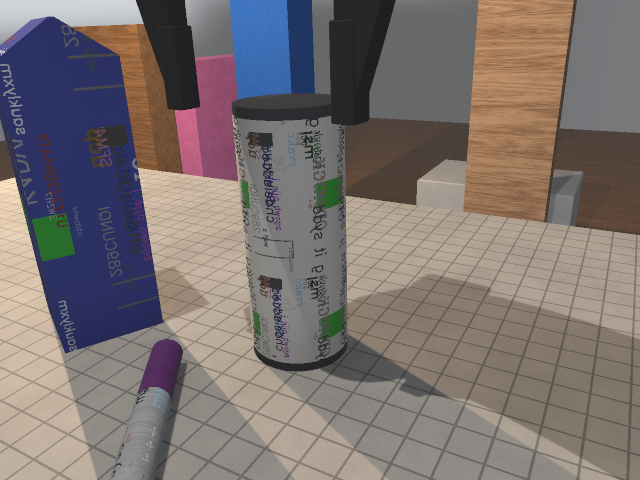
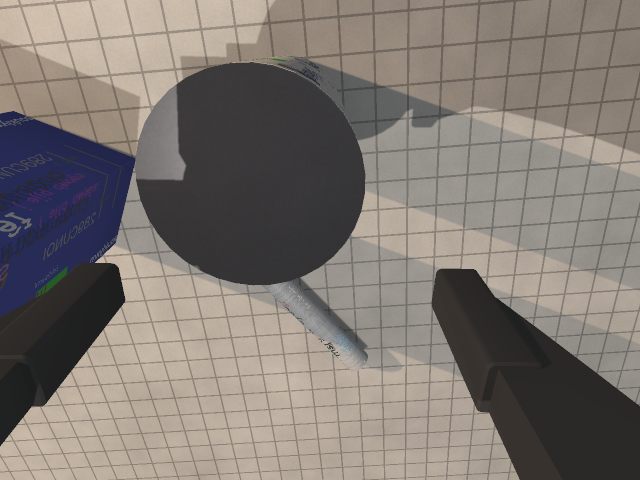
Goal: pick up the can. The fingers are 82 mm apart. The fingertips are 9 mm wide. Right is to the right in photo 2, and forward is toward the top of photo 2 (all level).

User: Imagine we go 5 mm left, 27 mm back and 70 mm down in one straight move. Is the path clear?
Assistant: Yes
